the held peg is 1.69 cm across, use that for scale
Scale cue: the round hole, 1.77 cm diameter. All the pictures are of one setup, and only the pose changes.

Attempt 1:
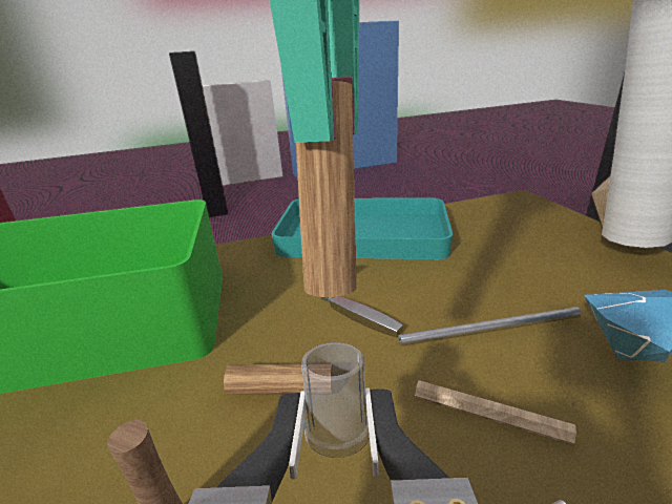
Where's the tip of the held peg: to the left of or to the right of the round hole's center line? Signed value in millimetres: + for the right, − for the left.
+1
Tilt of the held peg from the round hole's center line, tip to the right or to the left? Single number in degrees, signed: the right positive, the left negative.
-2

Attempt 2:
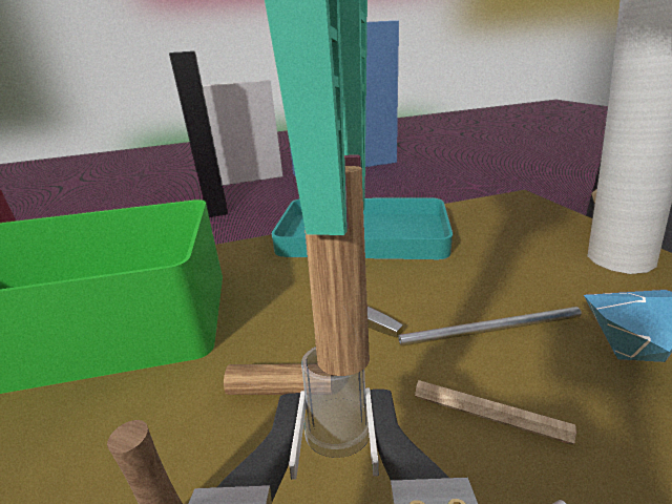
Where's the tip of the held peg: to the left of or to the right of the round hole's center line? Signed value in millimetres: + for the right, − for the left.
+4
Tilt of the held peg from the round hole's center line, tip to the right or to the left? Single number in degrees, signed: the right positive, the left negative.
0

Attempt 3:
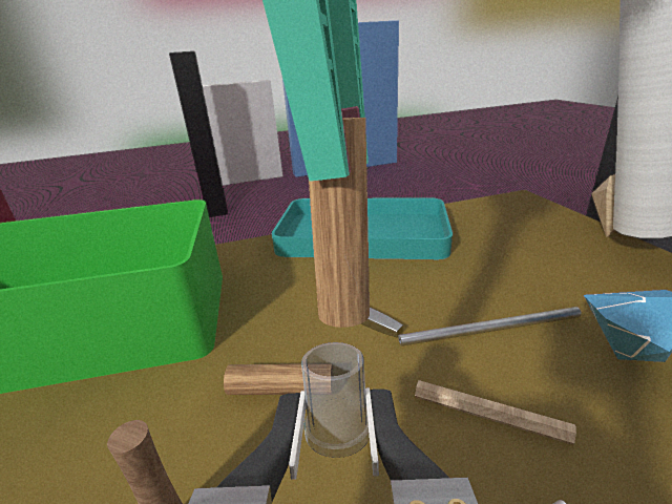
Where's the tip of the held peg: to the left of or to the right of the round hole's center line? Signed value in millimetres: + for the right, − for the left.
+5
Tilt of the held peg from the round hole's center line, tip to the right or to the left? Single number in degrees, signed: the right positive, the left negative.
-1

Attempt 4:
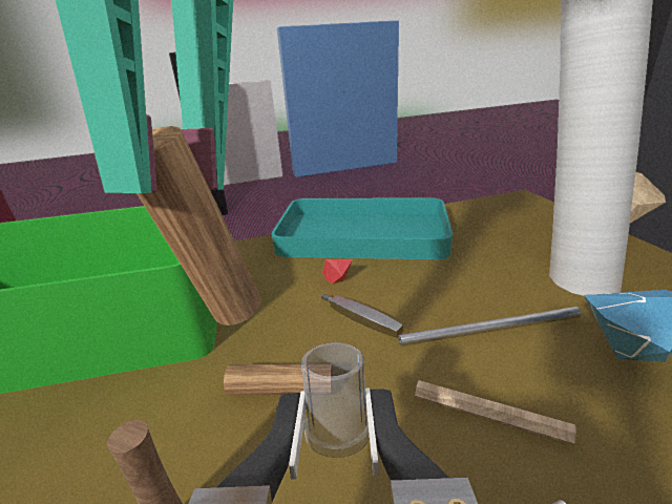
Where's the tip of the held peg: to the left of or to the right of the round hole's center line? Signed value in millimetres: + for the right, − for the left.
-29
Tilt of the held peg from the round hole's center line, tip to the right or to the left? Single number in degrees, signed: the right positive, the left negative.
+12

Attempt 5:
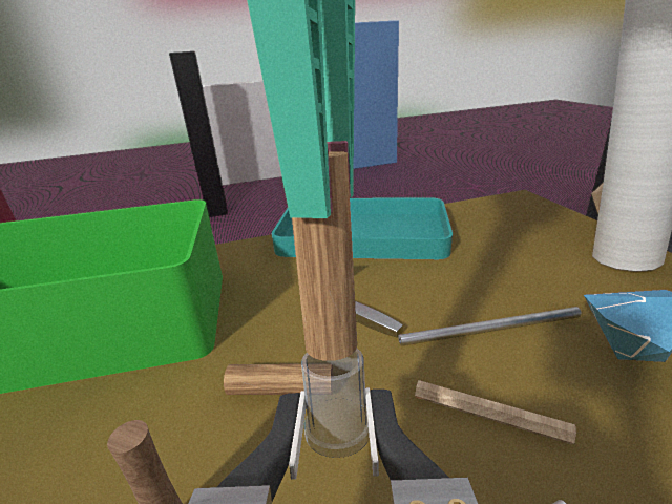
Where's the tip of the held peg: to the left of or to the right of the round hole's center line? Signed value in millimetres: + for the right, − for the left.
0
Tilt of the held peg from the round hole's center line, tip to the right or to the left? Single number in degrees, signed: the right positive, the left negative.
0

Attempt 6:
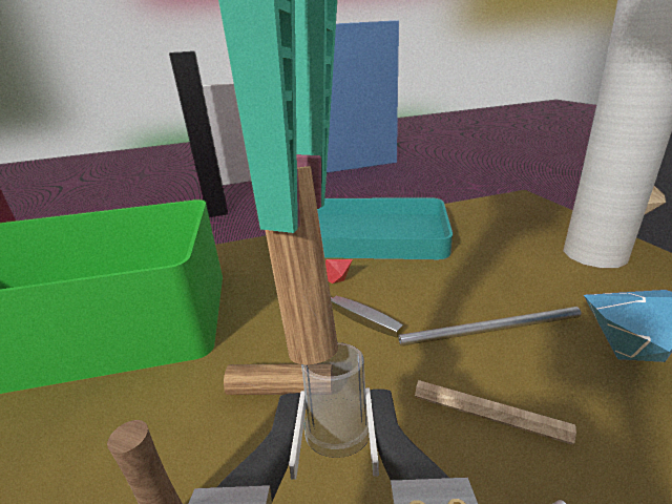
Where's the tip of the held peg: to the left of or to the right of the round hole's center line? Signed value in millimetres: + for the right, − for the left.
-6
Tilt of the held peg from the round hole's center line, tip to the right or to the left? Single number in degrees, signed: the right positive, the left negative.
+4

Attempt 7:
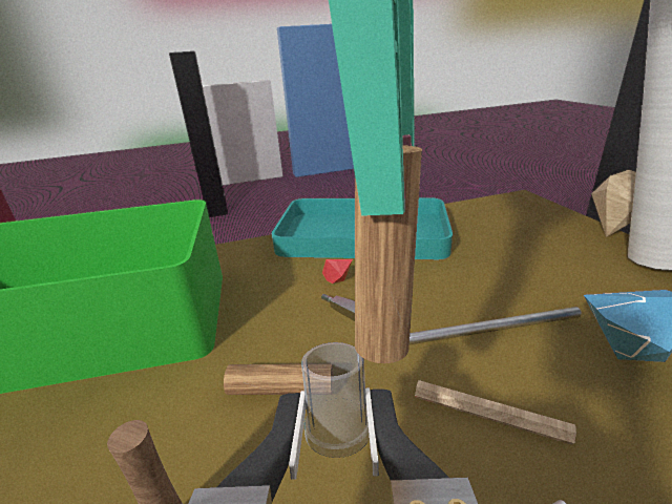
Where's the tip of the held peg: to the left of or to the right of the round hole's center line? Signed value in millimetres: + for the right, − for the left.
+16
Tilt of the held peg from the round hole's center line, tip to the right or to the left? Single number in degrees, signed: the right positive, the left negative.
-3
